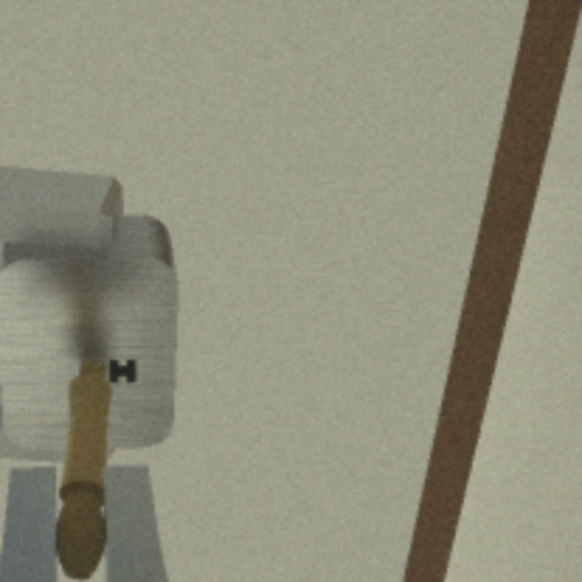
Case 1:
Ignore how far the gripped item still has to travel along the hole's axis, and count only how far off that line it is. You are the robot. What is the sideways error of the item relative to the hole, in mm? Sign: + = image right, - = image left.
-5.1 mm
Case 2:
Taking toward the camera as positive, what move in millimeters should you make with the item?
-1.2 mm
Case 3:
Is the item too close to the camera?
Yes.
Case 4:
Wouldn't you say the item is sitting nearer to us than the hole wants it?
Yes
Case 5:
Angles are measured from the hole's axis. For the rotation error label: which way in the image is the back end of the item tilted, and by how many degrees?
Left, 3.4°
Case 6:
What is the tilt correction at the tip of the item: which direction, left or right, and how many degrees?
Left, 3.4°
